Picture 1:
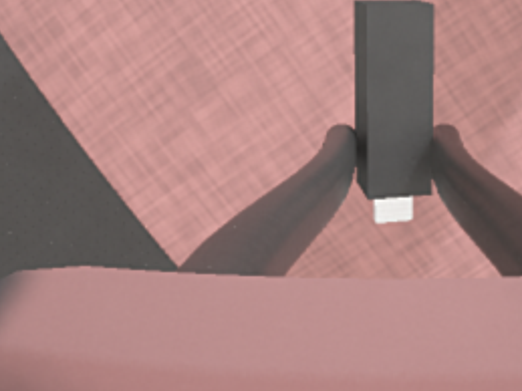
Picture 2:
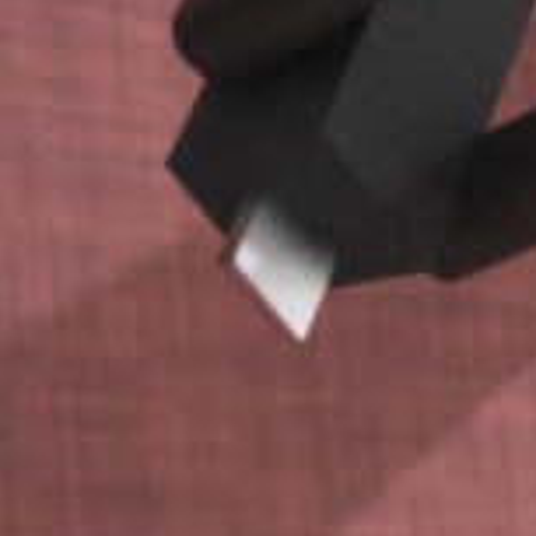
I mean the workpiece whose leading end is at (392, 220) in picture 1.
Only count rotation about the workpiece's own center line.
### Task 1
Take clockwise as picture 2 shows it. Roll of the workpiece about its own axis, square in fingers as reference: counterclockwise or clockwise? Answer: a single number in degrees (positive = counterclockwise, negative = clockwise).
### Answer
-14

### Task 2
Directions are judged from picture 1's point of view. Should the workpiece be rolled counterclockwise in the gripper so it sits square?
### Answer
no

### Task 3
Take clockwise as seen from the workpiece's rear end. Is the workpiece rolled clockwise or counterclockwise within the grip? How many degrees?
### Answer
14° counterclockwise

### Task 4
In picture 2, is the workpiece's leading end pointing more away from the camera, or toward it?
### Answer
toward

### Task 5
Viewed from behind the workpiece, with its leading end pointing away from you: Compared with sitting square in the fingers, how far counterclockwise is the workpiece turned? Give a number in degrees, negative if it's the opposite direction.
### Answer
+14
